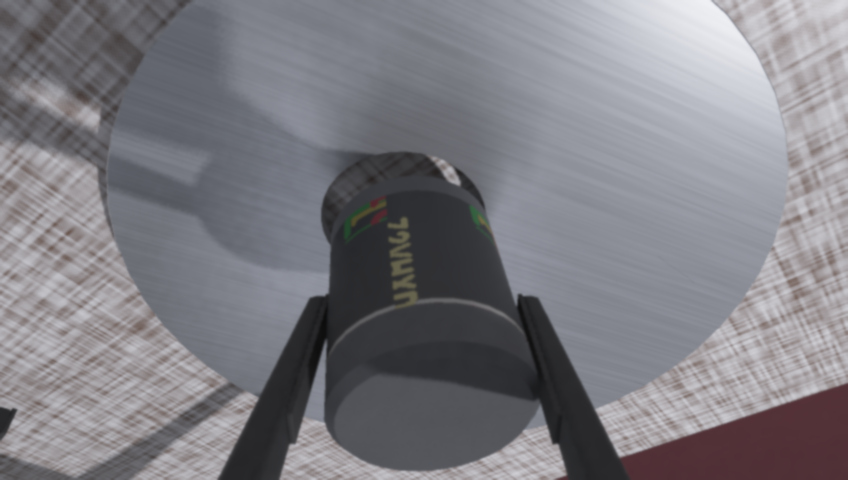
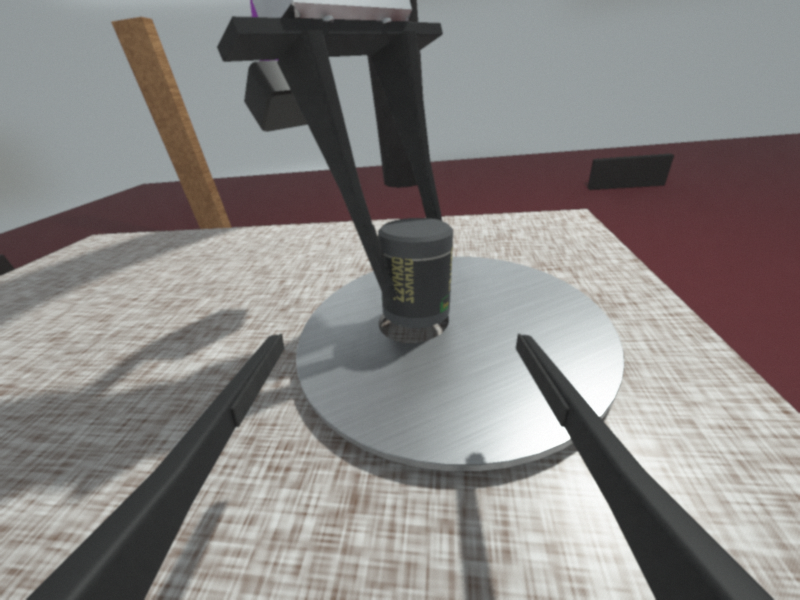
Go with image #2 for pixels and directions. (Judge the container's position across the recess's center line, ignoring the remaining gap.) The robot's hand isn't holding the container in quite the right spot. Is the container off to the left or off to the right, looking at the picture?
It's off to the right.

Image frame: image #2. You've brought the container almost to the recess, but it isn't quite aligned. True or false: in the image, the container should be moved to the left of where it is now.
True

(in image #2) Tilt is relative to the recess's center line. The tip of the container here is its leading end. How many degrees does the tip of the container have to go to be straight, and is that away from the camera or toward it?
4°, away from the camera

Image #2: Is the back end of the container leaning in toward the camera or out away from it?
away

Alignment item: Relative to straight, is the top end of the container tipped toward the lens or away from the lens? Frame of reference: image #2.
The top end is tipped 4° away from the lens.

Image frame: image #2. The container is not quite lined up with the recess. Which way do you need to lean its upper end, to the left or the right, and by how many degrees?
To the left, 4°

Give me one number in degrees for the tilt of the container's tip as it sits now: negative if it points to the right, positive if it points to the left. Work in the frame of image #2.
+4°

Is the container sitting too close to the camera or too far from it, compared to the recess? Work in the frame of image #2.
Too far

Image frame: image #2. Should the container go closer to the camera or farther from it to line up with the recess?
Closer
